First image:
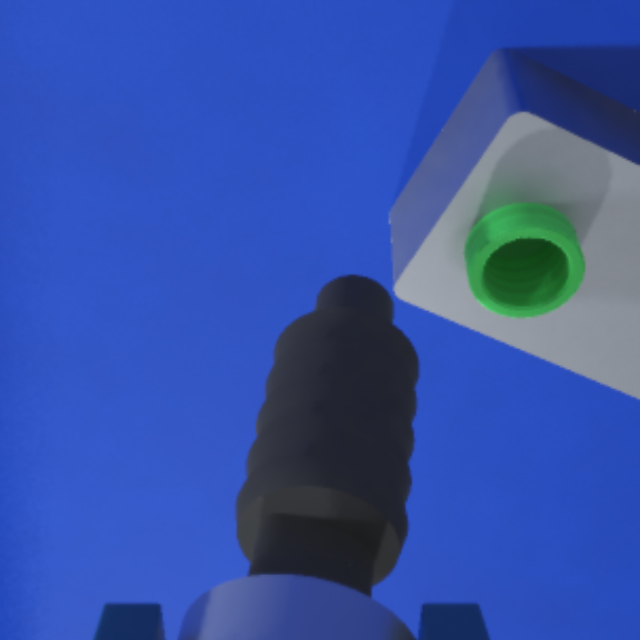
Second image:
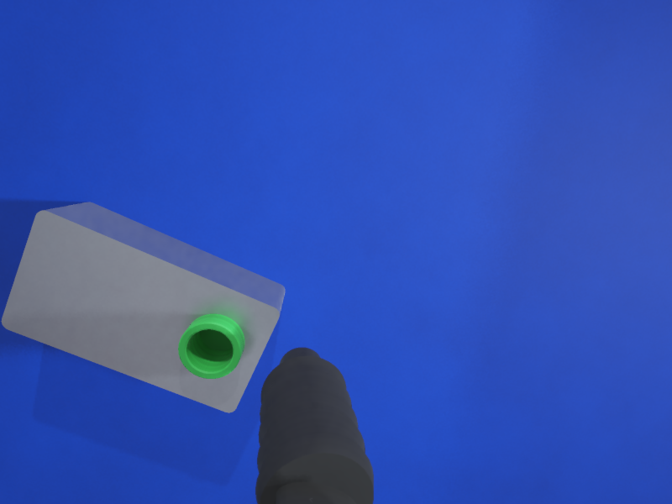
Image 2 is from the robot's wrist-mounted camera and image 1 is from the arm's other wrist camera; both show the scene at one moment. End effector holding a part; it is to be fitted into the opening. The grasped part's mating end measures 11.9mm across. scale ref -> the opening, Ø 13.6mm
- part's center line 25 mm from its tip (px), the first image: (337, 419)
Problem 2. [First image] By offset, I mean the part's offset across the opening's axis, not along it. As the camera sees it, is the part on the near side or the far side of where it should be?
the near side
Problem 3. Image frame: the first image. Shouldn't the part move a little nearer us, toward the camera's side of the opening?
No
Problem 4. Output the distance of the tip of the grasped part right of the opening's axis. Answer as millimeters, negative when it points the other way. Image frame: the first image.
-26.7
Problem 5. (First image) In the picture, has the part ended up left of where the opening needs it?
Yes
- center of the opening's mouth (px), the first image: (526, 274)
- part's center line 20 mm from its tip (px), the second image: (306, 409)
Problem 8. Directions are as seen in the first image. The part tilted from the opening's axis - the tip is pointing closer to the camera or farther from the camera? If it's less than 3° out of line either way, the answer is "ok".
ok
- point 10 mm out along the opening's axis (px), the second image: (199, 368)
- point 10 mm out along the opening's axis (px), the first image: (535, 313)
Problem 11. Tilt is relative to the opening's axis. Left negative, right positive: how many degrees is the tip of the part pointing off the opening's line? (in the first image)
6°
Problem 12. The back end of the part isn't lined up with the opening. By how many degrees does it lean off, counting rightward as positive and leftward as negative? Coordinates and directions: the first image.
-6°
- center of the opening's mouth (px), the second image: (209, 351)
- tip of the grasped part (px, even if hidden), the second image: (300, 366)
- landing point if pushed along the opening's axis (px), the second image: (301, 350)
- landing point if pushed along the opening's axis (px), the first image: (355, 268)
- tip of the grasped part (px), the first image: (355, 305)
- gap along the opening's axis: 9.5 mm
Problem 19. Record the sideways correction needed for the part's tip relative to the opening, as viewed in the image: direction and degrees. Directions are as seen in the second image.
Right, 5°
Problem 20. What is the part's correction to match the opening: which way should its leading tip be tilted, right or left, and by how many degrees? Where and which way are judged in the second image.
Right, 5 degrees
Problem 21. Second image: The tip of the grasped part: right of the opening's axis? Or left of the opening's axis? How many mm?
25.8 mm right
